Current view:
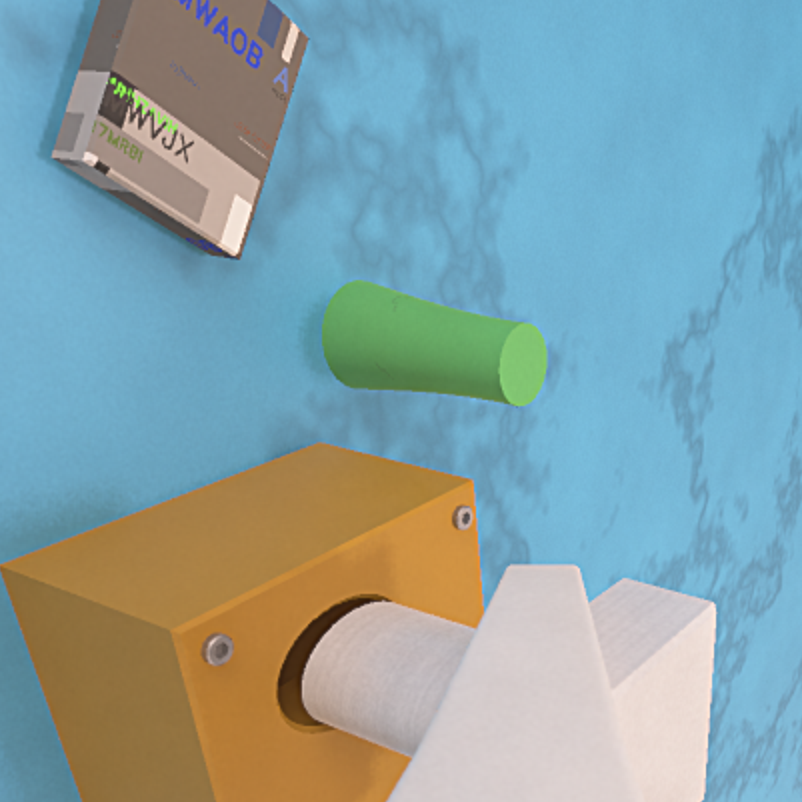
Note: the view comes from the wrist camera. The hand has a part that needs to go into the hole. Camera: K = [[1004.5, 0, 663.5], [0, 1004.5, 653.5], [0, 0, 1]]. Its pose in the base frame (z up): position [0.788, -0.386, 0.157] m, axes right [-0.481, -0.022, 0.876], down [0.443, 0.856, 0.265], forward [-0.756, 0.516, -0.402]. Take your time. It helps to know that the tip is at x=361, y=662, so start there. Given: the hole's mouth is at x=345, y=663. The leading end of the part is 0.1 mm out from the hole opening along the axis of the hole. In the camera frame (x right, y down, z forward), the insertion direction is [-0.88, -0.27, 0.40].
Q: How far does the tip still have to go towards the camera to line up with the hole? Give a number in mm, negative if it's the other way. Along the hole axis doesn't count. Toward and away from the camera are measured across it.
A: 3.8
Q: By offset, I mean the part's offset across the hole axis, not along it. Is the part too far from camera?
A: Yes
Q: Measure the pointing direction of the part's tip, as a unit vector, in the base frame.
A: [0.00, 0.00, -1.00]
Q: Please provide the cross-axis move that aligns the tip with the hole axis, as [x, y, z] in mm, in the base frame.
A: [3.6, -1.6, 0.0]
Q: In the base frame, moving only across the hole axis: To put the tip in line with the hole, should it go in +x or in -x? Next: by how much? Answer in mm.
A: +x, 3.6 mm
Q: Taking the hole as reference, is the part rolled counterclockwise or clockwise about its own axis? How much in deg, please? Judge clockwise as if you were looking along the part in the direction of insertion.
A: clockwise, 1.3°
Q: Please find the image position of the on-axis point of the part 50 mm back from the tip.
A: x=606, y=748
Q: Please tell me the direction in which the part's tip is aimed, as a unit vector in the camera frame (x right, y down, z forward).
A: [-0.88, -0.27, 0.40]
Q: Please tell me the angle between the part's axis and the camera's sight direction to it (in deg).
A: 50.5°
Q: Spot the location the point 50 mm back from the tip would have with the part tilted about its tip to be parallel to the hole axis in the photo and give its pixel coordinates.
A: x=606, y=748
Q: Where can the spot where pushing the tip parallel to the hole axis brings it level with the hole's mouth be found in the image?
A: x=361, y=661
